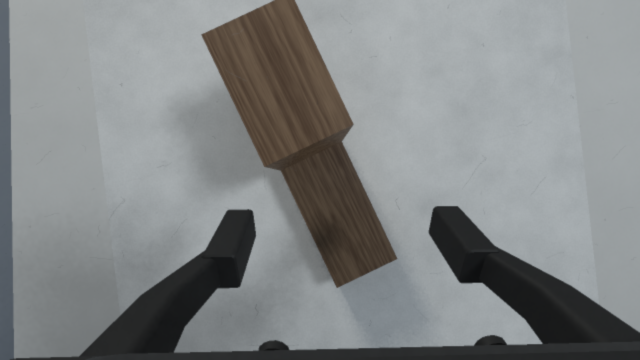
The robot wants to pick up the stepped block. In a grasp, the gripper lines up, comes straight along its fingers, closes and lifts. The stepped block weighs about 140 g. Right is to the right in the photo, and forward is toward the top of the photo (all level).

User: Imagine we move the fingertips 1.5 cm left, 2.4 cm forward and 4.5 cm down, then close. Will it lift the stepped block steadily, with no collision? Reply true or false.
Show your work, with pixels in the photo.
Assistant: Open fingertips: [246, 165] and [369, 163]
Their height above the table: 3.3 cm
Way in: clear.
The fingers overlap it by 1.7 cm from their tips.
They meet a corner or a slope.
That's too steep for friction to hold.
Answer: false
